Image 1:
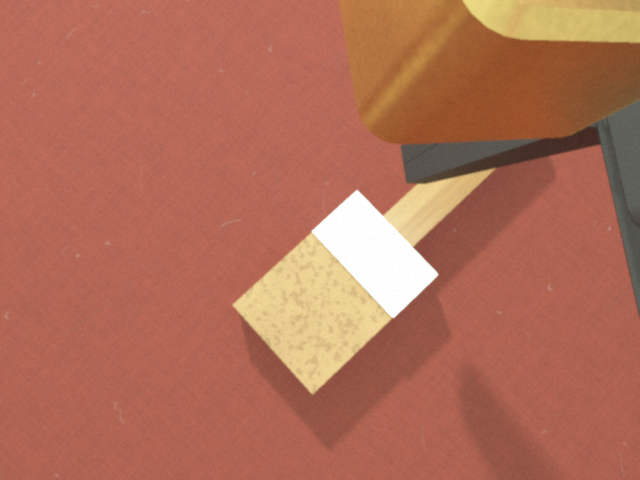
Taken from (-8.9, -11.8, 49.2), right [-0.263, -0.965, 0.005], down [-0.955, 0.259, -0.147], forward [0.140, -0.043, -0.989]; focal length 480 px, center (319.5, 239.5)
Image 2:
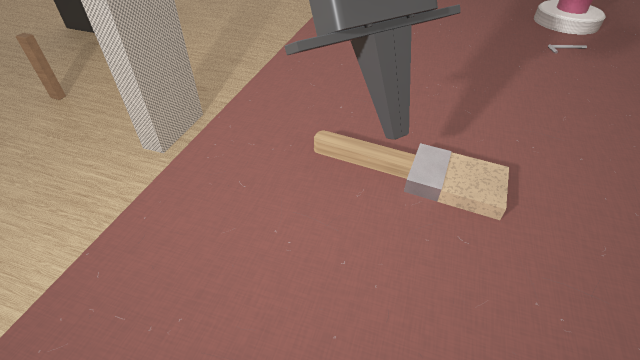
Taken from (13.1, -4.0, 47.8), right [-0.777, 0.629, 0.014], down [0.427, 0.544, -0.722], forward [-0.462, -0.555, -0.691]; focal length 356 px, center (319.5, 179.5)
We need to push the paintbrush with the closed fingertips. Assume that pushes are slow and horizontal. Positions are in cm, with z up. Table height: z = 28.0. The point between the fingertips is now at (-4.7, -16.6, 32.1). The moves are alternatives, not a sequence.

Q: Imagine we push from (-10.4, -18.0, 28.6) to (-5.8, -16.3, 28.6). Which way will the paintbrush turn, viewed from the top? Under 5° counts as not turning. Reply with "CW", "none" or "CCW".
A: CCW

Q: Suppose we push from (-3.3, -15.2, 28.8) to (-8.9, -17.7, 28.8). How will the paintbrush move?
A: It slides, and turns clockwise by about 35° (seen from above).

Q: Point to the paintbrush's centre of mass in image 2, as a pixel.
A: (421, 169)
